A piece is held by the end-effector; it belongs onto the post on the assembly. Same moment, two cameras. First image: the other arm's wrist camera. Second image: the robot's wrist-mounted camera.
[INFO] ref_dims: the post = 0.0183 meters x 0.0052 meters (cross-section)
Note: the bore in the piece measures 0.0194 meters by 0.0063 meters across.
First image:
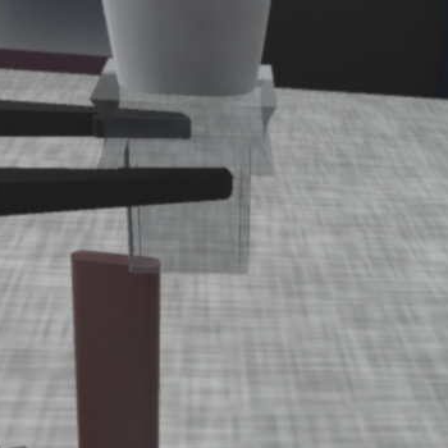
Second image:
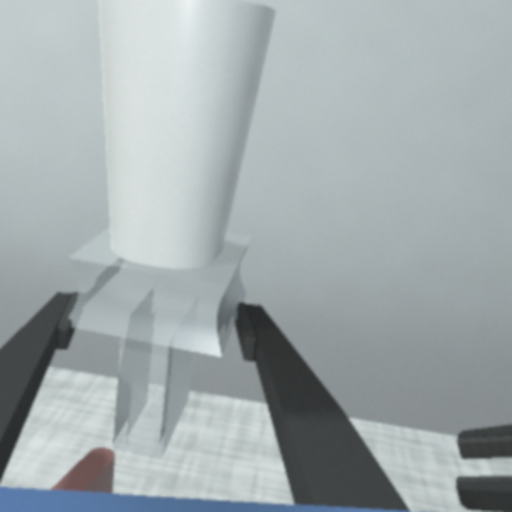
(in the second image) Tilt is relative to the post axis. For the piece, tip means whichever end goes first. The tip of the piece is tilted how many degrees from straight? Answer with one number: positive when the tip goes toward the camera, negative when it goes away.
-2°

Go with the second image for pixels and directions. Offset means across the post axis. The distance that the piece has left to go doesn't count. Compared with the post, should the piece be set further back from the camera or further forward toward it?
Further forward

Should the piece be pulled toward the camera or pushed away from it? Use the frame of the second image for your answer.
pulled

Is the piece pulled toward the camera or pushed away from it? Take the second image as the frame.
pushed

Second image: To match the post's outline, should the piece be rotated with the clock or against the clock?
with

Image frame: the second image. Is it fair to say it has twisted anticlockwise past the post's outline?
Yes

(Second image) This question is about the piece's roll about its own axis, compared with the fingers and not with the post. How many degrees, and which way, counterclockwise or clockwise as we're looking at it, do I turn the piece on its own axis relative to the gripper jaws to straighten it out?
14 degrees counterclockwise

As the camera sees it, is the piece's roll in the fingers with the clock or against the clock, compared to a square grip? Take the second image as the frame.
with the clock

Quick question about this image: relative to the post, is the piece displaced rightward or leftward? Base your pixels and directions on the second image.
It's displaced rightward.
